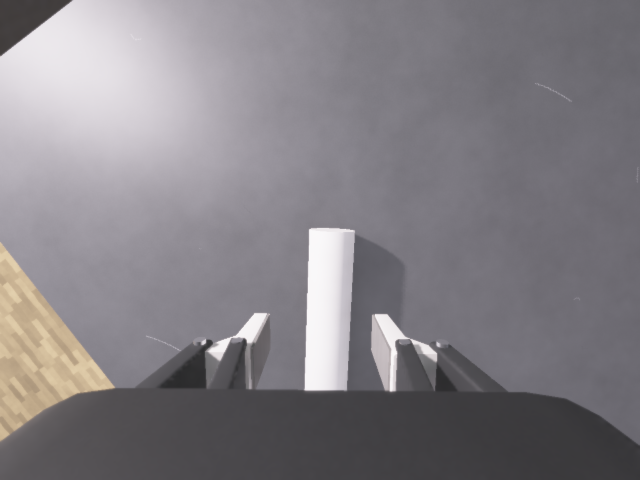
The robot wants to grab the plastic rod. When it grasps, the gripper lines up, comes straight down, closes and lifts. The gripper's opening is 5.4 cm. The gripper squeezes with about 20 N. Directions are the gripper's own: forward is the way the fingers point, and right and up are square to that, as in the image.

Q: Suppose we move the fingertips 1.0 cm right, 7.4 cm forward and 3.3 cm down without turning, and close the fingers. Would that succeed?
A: Yes.

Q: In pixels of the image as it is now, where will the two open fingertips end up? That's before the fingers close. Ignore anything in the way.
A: [299, 329] and [366, 329]

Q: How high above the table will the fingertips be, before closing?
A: 1.9 cm

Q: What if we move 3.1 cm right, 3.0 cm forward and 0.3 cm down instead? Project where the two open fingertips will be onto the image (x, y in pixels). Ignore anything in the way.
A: [327, 315] and [411, 316]

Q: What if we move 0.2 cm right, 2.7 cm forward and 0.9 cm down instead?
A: [281, 325] and [366, 326]
